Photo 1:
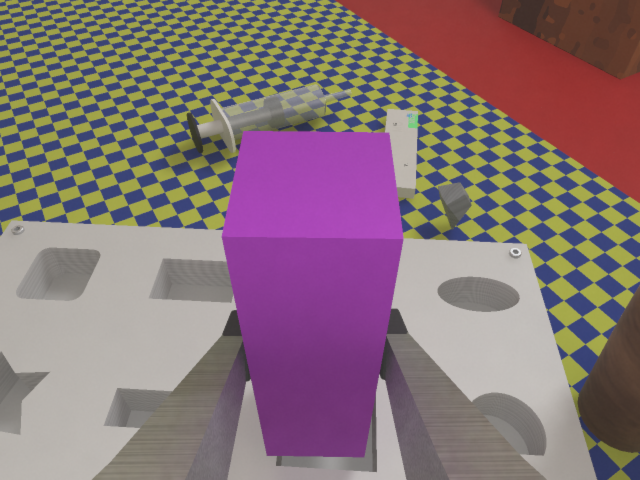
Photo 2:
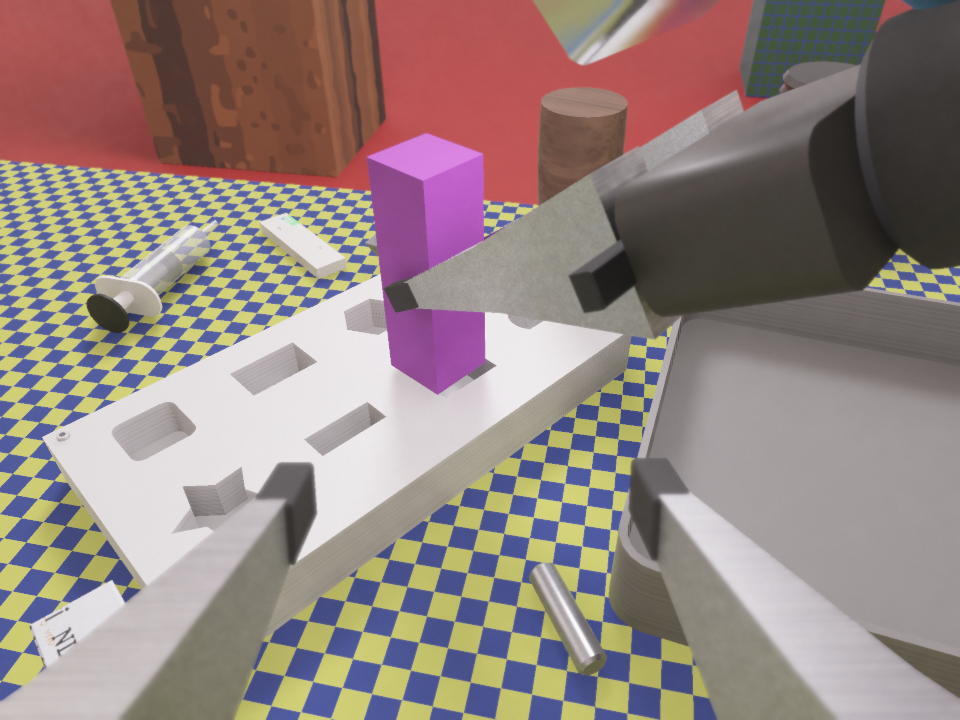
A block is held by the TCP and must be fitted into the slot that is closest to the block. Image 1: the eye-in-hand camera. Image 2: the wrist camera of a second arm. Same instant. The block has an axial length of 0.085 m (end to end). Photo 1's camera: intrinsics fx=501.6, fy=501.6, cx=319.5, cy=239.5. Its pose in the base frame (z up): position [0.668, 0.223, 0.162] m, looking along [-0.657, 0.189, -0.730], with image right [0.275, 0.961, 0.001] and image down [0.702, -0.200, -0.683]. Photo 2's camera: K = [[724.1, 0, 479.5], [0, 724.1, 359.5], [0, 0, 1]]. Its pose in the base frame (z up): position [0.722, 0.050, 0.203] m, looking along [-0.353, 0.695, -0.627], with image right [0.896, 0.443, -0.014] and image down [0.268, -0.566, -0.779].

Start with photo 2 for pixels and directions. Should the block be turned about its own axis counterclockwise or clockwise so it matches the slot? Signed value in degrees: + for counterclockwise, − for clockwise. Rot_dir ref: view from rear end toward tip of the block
-3
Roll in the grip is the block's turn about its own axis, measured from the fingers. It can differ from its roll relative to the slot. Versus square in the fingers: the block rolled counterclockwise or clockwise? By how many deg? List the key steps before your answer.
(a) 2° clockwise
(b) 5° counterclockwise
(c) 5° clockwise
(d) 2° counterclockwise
Across its tip, its midline runs from (413, 379) to (461, 348)
Square in the fingers, that would run from (414, 380) to (460, 348)
So it's rolled about 2° clockwise
Answer: a
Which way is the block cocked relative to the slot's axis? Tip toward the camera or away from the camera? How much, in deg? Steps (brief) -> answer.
Tip at (438, 363)
50 mm back along its center line: (431, 252)
If it were straight, that would be at (431, 252)
The difference has a component of 0.0 px toward the camera
At about 1.46 px/mm, that's 0.0 / 1.46 = 0.0 mm
Its rear end leans asin(0.0 / 50) = 0° that way
Answer: 0°
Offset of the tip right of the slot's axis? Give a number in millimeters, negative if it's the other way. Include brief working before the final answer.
Tip at (438, 363), slot at (448, 365)
Gap along the axis ≈ 2.1 mm
Pushed straight in, it lands at (438, 367)
Its miss has a component of 9.9 px left
Scale that way ≈ 2.55 px/mm
Offset = 9.9 / 2.55 = 3.9 mm
Answer: -3.9
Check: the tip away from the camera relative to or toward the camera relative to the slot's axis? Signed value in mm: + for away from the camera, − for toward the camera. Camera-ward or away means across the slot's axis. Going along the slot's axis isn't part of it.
-0.9
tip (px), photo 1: (316, 409)
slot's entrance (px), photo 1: (328, 419)
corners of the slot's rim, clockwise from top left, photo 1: (286, 373), (375, 378), (377, 472), (275, 465)
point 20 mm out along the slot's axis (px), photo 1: (329, 386)
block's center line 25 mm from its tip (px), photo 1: (316, 365)
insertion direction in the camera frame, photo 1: [0.00, 0.68, 0.73]
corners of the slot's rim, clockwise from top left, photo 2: (399, 365), (450, 336), (497, 365), (445, 398)
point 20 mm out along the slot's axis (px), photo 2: (446, 324)
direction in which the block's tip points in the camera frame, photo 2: [0.01, 0.78, 0.63]
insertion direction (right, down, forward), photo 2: [0.01, 0.78, 0.63]
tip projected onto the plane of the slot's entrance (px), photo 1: (316, 412)
